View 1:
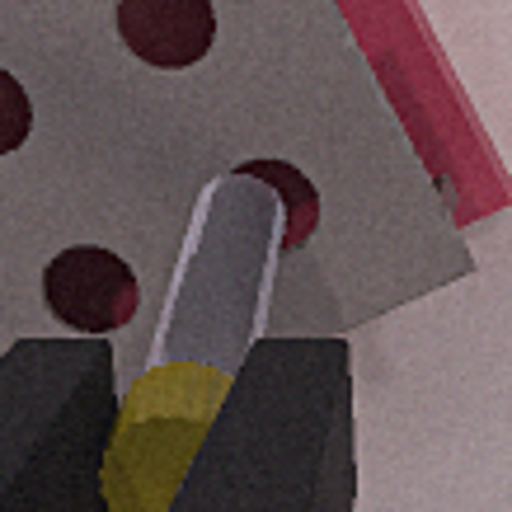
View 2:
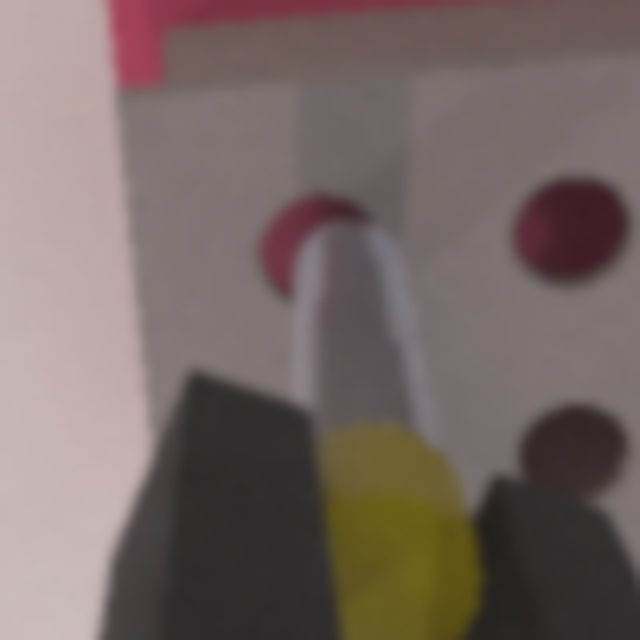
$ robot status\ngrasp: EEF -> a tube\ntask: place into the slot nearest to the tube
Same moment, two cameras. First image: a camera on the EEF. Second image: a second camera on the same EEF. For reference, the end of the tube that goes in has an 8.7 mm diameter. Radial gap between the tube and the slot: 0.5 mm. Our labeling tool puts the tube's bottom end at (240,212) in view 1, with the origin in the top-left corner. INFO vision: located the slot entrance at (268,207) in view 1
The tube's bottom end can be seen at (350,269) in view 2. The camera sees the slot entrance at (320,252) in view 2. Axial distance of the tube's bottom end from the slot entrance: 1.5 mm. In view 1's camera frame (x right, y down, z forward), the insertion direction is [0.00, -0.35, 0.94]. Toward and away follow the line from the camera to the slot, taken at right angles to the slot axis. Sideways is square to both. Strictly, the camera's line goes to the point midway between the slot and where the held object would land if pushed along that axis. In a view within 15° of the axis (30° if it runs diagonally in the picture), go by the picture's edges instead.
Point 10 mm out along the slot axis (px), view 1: (250,238)
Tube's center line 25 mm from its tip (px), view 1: (215,313)
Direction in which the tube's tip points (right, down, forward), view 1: [-0.09, -0.40, 0.91]
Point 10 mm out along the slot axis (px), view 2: (329,301)
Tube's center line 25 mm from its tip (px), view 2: (359,377)
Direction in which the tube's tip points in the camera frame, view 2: [0.06, -0.32, 0.95]
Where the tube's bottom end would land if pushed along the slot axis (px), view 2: (348,262)
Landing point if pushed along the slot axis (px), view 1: (243,207)

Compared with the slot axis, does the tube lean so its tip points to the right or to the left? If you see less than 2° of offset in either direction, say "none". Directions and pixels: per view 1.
Left

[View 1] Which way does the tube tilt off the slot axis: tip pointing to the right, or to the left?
Left

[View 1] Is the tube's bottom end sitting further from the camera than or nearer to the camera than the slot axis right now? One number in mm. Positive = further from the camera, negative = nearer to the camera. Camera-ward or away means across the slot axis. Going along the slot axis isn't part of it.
+1

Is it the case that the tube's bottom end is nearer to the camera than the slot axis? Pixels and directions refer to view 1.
No
